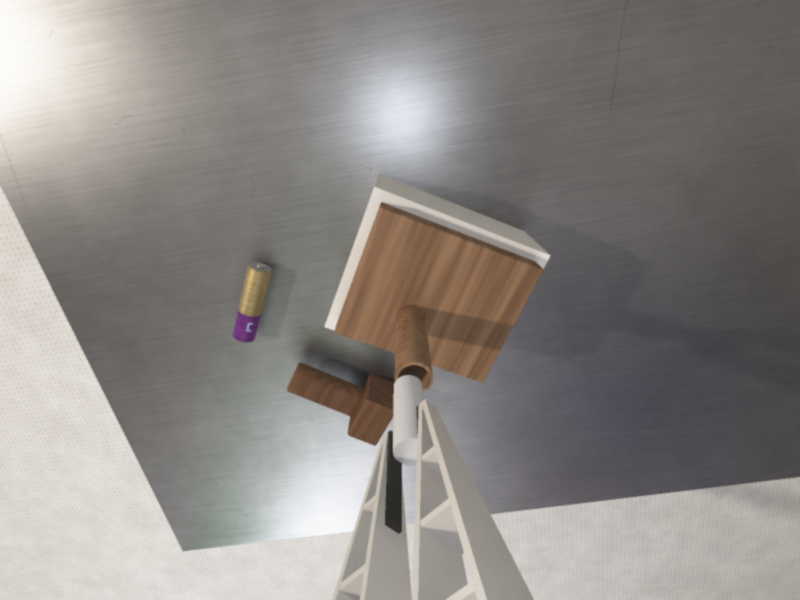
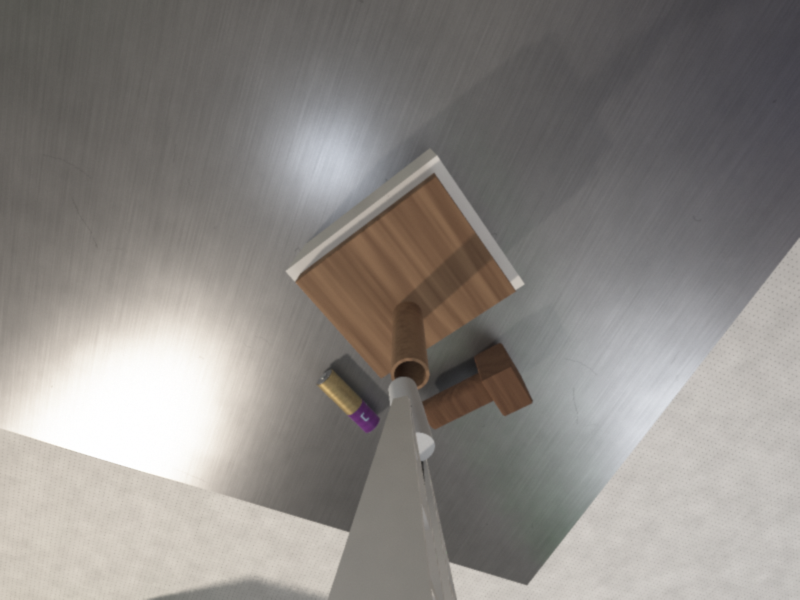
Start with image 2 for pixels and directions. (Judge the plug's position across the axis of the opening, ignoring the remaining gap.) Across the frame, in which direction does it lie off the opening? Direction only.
left

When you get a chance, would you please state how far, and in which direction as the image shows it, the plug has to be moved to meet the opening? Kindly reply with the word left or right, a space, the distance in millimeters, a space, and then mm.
right 3 mm

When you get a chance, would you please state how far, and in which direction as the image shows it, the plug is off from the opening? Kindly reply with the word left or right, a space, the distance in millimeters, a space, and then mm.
left 3 mm

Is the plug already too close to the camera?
No

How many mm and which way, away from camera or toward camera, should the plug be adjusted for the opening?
1 mm toward the camera.

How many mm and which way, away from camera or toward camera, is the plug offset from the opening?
1 mm away from the camera.

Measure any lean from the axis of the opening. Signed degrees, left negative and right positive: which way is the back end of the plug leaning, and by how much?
+7°

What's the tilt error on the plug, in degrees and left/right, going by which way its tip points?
7° left
